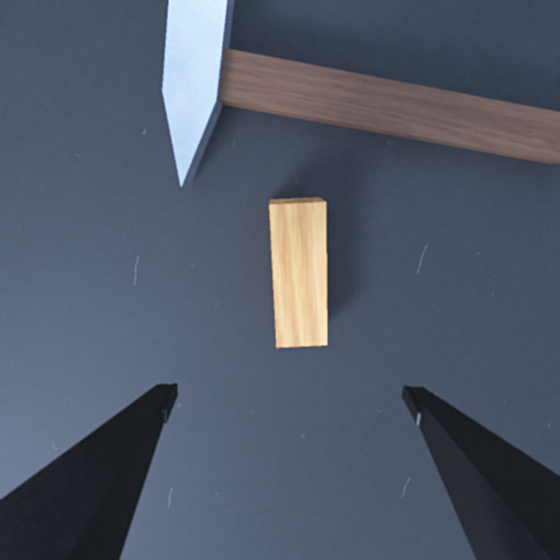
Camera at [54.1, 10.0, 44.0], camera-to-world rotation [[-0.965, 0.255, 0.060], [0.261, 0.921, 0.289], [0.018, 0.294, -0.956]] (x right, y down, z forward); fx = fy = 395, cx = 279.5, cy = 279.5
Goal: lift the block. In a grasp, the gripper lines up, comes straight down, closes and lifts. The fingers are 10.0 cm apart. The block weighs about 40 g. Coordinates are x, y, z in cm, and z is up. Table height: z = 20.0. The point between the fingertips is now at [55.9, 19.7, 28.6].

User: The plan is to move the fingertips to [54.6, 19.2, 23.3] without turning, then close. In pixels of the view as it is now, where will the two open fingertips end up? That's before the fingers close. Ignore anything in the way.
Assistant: [217, 323] and [393, 325]

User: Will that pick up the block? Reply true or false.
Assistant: false
